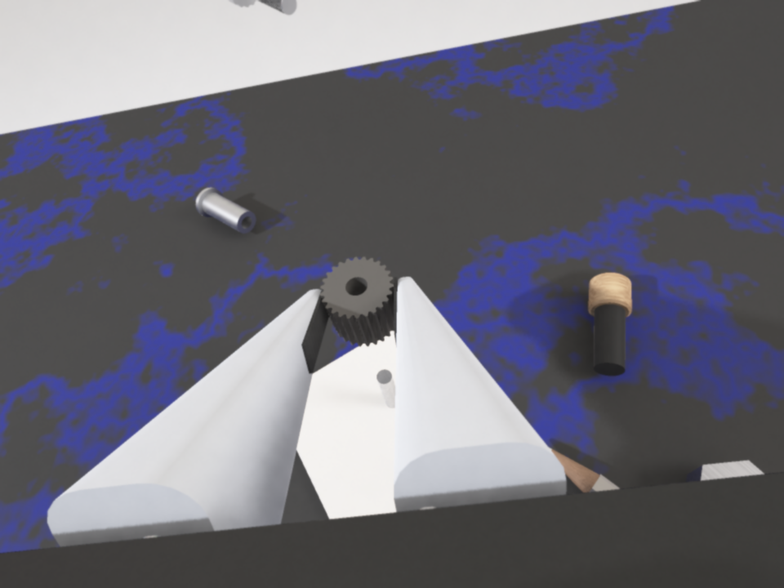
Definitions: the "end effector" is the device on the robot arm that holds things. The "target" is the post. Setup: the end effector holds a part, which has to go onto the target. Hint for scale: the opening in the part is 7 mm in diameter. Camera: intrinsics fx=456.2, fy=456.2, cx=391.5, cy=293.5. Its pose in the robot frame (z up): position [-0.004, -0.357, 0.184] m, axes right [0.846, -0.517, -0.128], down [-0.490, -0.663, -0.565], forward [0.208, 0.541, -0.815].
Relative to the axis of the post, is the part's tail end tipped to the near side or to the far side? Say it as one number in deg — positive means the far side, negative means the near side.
-2
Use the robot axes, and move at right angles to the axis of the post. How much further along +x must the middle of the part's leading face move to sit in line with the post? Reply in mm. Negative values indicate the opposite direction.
-3.7
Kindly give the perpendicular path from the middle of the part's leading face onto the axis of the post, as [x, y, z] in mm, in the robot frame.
[-3.7, -11.6, 0.0]
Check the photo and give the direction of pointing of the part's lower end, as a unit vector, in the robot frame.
[0.01, 0.03, -1.00]
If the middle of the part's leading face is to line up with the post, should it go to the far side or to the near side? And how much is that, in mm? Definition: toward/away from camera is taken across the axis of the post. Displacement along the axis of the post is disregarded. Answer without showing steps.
Near side, 12.2 mm
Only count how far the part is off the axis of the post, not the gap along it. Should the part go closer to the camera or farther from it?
Closer
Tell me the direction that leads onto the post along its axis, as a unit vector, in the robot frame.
[0.00, 0.00, -1.00]
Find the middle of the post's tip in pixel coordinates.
(384, 376)
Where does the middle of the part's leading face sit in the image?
(366, 316)
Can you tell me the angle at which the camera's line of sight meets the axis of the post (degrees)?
26°
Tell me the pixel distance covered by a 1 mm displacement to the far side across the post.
2.5
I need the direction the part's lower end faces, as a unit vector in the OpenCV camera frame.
[0.12, 0.54, 0.83]
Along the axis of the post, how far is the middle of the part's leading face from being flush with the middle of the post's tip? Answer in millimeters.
23.5 mm
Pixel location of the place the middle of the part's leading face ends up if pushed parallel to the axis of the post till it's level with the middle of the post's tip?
(377, 348)
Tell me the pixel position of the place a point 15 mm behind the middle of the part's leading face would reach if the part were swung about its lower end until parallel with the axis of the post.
(358, 292)
